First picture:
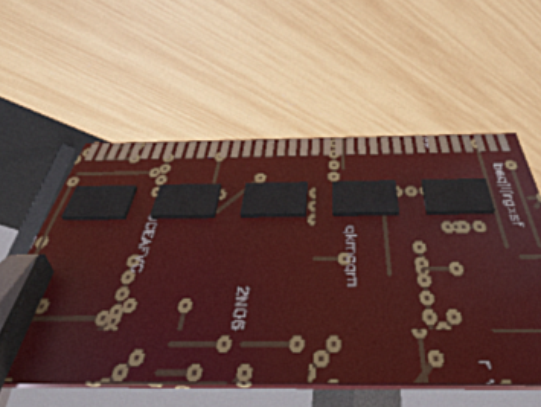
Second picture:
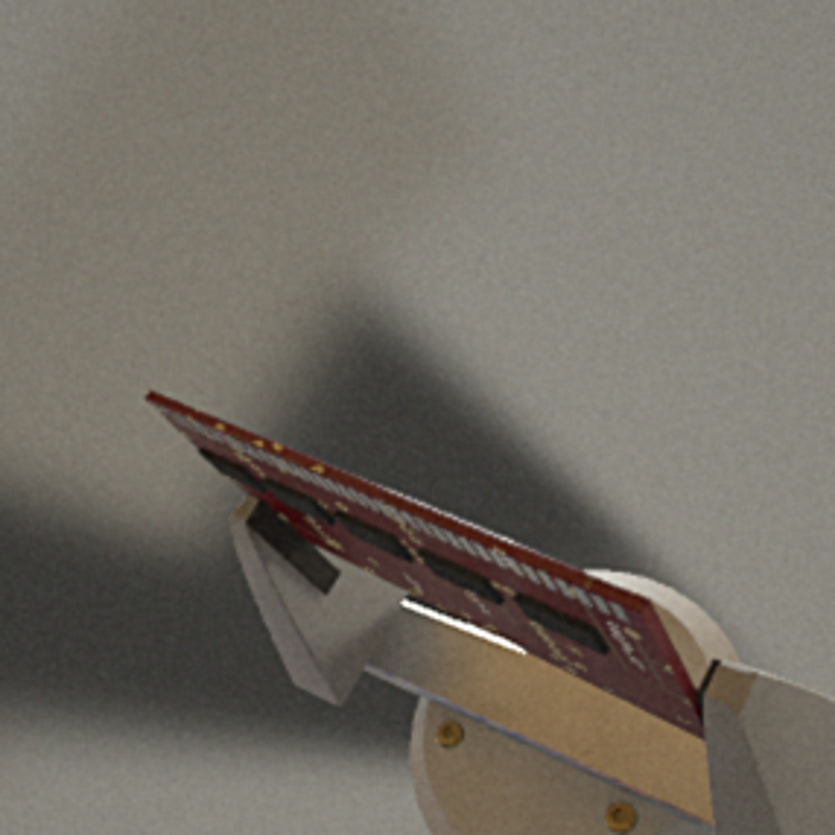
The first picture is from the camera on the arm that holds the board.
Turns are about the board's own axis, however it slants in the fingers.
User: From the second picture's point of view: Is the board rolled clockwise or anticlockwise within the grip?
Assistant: Clockwise

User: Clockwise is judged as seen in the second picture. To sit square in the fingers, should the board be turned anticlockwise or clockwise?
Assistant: Anticlockwise

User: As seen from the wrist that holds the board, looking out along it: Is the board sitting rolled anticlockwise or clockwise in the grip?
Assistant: Anticlockwise
